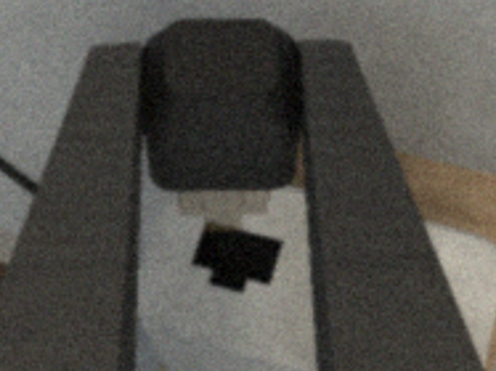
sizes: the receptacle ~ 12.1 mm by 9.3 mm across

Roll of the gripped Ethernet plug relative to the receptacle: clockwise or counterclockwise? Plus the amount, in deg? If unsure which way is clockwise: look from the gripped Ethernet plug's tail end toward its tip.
Counterclockwise, 19 degrees
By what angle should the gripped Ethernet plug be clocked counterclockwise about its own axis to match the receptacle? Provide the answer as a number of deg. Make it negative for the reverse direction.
-19
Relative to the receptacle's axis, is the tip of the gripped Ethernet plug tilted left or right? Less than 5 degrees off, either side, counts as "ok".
Left
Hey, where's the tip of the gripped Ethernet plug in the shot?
(223, 193)
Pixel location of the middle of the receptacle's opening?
(237, 252)
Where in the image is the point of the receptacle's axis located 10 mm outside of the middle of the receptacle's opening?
(230, 228)
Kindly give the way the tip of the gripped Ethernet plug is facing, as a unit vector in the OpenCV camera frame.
[-0.02, 0.47, 0.88]
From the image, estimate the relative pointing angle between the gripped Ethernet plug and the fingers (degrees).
68 degrees
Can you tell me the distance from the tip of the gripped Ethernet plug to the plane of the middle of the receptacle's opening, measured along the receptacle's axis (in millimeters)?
22.9 mm
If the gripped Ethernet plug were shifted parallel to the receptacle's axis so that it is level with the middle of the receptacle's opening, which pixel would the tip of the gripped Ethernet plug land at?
(239, 252)
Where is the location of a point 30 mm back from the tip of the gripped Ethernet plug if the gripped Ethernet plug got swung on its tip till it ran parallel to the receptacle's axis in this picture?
(195, 93)
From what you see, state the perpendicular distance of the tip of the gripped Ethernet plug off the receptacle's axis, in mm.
0.3 mm
